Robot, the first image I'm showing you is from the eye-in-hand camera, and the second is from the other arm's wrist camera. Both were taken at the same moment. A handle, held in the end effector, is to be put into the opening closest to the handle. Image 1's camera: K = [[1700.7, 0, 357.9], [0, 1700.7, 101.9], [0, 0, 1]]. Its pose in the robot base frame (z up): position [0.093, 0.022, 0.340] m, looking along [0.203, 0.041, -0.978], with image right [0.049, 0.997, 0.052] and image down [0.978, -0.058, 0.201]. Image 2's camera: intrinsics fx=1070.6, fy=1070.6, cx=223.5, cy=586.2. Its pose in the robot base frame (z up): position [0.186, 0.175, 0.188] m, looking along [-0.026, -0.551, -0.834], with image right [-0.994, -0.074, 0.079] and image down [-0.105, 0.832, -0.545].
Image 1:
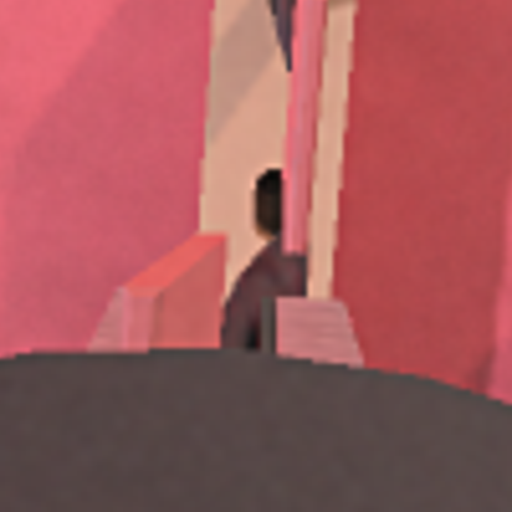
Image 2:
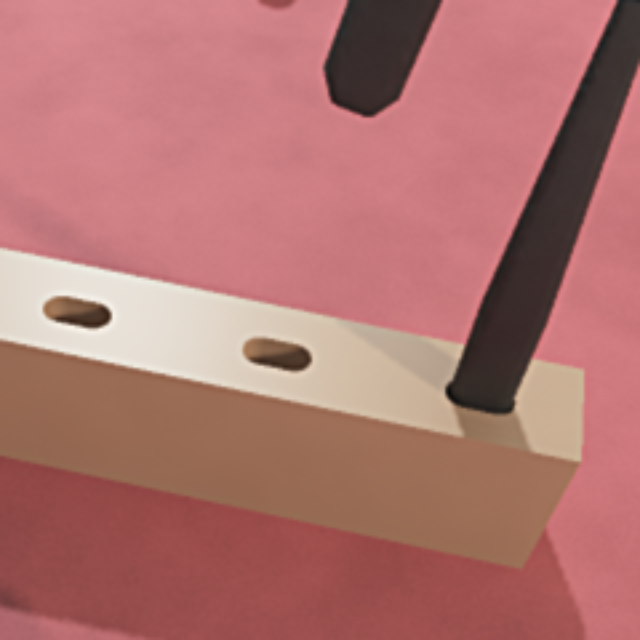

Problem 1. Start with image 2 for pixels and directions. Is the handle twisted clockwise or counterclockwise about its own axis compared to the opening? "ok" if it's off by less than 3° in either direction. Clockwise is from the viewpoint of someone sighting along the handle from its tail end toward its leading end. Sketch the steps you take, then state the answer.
Across its leading end, its midline runs from (329, 96) to (374, 114)
Matched to the opening, that would run from (329, 96) to (374, 114)
So it's rolled about 0°
=> ok
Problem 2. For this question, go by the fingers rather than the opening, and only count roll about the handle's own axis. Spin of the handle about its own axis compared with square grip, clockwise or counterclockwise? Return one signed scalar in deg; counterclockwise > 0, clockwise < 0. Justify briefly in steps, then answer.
Across its leading end, its midline runs from (329, 96) to (374, 114)
Square in the fingers, that would run from (329, 97) to (374, 114)
So it's rolled about 1° clockwise
=> -1
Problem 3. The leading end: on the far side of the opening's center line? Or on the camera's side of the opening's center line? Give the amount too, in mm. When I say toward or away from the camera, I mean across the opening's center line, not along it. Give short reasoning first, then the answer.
Image 2: leading end at (352, 105), opening at (276, 354)
Image 1: leading end at (289, 268), opening at (274, 205)
Let g be the gap along the axis, d the offset away from image 2's camera, and s the offset to the right in image 2
s ≈ 5.2 mm
In image 2 it looks 38.8 mm out along the axis: 0.72 g + 0.69 d - 0.01 s = 38.8
In image 1 it looks 2.1 mm across the axis (right is positive): -1.0 d + 0.04 s = 2.1
Solving: g = 55.8 mm, d = -1.9 mm
=> camera's side, 1.9 mm
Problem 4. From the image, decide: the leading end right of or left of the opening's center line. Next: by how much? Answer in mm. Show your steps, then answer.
Leading end at (352, 105), opening at (276, 354)
Gap along the axis ≈ 55.8 mm
Pushed straight in, it lands at (301, 365)
Its miss has a component of 26.3 px right
Scale that way ≈ 5.04 px/mm
Offset = 26.3 / 5.04 = 5.2 mm
=> right, 5.2 mm
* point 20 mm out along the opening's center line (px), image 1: (275, 235)
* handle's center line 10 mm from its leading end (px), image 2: (377, 43)
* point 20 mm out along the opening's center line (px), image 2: (290, 274)
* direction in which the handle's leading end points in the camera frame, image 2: [-0.28, 0.57, 0.77]
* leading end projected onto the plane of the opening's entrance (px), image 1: (285, 178)
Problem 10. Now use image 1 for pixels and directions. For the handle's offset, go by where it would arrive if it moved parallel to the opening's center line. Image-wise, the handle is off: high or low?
High
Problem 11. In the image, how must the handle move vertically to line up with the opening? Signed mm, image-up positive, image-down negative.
-5.1 mm
